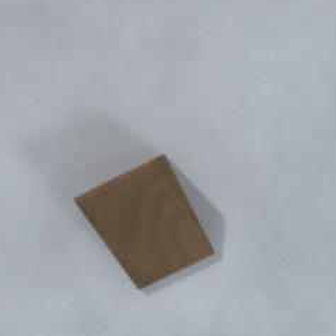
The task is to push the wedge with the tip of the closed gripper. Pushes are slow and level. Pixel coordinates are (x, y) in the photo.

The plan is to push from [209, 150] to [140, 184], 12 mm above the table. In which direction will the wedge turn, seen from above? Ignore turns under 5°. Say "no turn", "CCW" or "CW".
CCW

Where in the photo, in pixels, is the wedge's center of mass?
[141, 212]
